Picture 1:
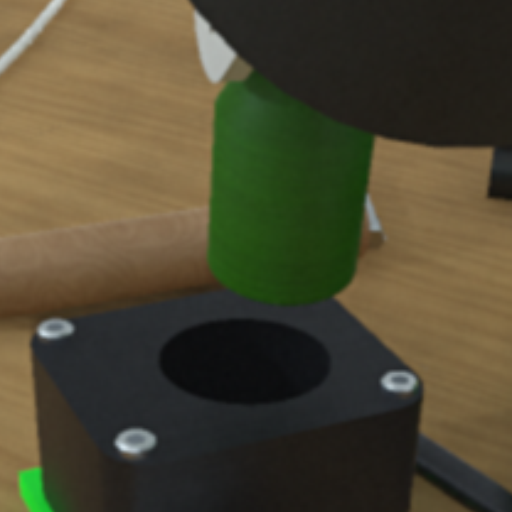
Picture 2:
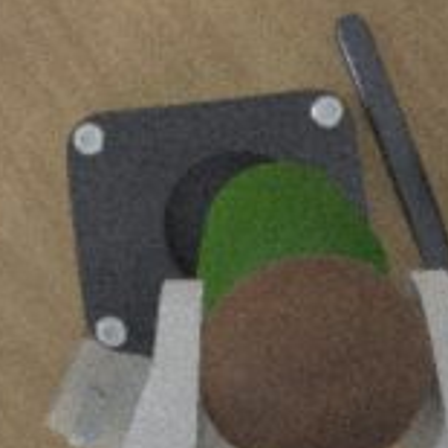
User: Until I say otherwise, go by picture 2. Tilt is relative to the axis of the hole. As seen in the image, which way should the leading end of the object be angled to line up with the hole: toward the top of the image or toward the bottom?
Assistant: bottom
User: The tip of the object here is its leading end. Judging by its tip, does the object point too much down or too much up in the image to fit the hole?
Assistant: up
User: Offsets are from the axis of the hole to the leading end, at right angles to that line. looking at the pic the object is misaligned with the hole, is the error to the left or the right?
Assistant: to the right
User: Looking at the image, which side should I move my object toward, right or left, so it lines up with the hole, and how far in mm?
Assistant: Left, 6.4 mm
